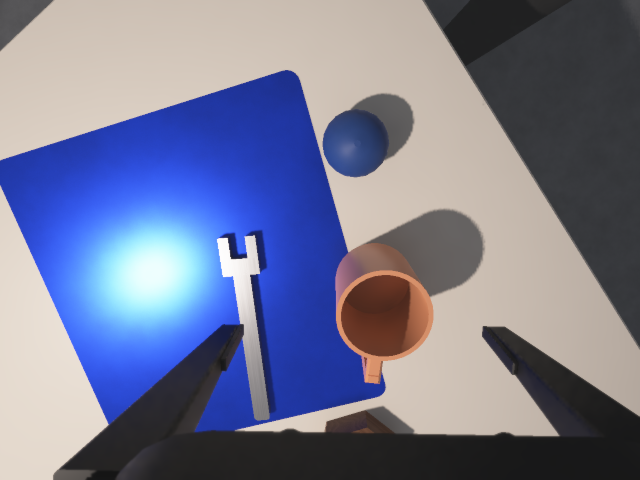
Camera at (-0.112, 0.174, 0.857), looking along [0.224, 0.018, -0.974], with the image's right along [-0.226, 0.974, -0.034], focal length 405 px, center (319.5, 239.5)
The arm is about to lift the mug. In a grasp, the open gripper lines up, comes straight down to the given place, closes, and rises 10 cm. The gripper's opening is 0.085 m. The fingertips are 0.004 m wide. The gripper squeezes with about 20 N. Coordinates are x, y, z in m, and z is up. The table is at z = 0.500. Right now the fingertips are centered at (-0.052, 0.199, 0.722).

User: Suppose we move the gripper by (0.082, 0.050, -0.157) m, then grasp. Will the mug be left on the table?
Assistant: No
